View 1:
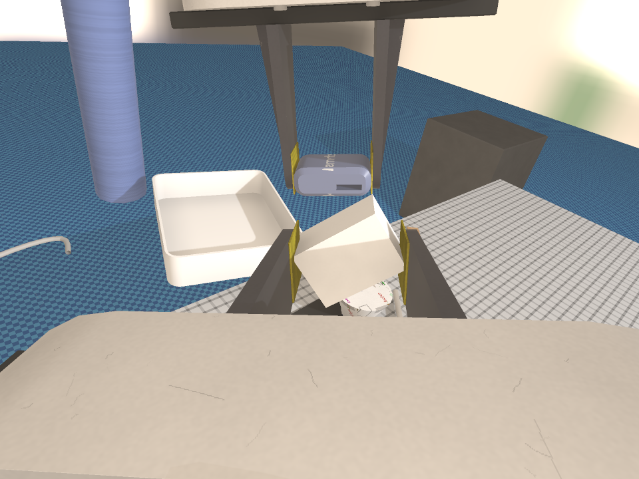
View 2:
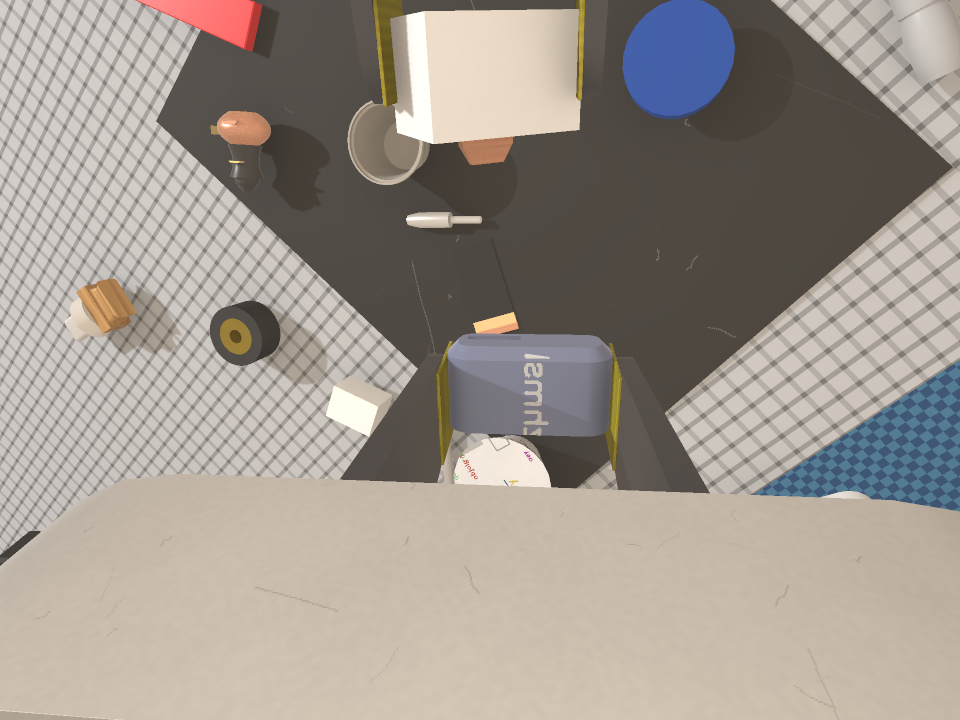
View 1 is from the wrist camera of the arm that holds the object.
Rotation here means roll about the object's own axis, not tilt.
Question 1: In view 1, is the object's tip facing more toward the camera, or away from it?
away
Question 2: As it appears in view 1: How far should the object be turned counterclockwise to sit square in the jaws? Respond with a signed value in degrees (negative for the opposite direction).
-30
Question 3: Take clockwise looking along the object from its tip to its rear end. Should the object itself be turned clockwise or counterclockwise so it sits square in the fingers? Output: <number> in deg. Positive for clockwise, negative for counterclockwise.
-30
